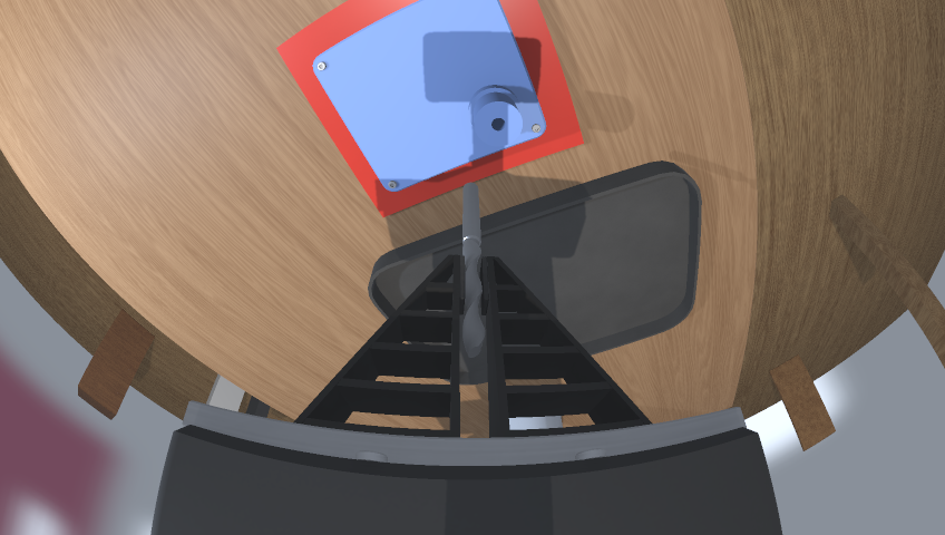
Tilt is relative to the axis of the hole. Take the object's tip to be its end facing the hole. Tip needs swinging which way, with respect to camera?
Away from the camera.

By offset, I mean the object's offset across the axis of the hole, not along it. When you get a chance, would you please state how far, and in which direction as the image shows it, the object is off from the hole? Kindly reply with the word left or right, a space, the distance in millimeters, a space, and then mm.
left 13.4 mm

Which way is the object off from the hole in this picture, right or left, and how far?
Left, 13.4 mm

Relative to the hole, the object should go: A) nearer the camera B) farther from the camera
A

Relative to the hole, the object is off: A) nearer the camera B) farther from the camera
B

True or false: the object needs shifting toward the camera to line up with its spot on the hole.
True
